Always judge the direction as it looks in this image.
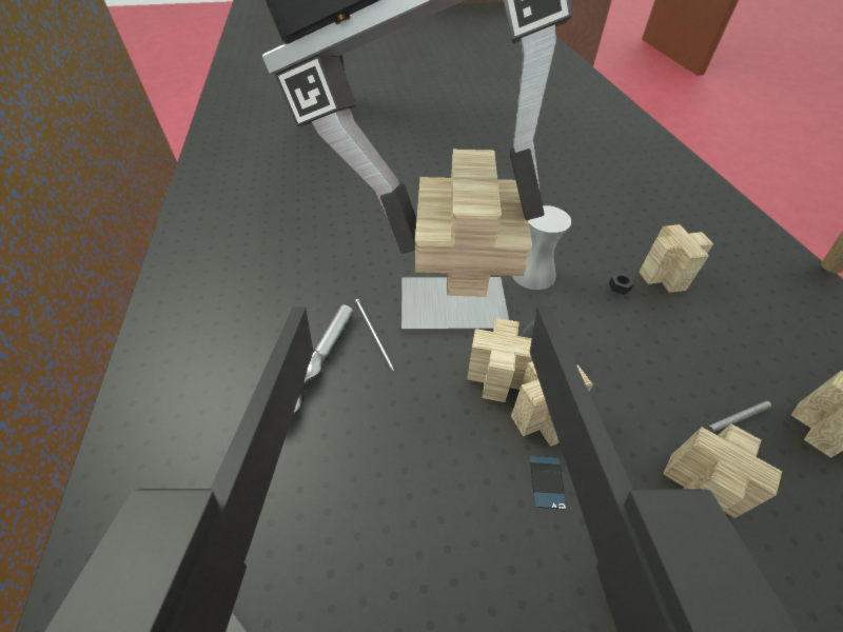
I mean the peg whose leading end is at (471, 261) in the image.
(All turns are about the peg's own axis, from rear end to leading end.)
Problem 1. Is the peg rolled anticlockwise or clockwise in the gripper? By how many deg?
clockwise, 22 degrees

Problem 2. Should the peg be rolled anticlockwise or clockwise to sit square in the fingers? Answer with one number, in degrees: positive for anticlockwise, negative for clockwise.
+22
